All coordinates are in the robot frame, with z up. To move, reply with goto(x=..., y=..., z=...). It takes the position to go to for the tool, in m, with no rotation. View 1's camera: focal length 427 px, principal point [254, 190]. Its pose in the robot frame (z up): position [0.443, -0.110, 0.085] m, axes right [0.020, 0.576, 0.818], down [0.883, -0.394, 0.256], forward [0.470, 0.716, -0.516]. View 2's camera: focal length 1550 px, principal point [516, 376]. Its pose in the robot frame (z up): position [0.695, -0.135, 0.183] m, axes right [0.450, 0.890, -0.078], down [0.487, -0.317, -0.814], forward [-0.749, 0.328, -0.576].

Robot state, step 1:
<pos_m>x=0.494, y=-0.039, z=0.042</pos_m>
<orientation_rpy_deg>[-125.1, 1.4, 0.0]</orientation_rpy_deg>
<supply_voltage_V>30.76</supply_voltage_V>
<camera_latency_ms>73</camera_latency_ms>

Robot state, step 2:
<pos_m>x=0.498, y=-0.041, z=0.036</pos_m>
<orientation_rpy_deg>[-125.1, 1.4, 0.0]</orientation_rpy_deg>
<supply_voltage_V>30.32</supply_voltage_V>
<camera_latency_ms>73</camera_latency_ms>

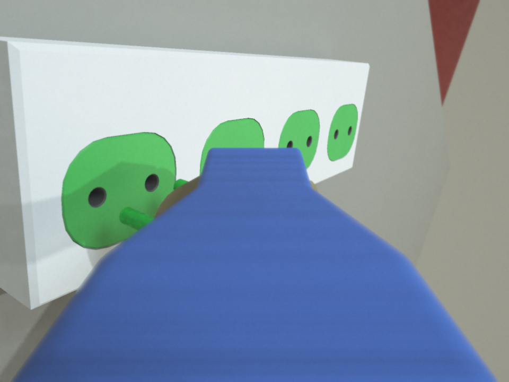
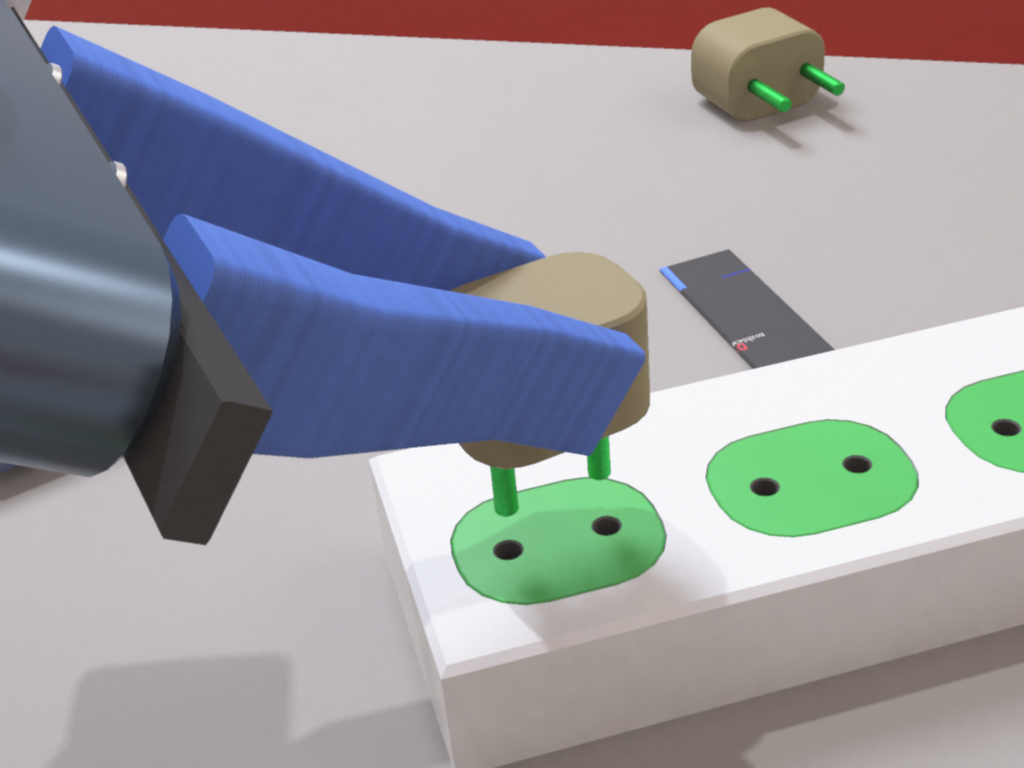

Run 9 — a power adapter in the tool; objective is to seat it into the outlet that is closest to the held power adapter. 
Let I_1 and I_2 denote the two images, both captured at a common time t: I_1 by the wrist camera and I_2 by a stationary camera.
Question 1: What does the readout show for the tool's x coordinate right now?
0.498 m

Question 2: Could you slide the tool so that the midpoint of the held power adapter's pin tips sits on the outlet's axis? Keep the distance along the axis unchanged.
goto(x=0.498, y=-0.041, z=0.036)

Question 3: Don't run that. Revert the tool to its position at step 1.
goto(x=0.494, y=-0.039, z=0.042)
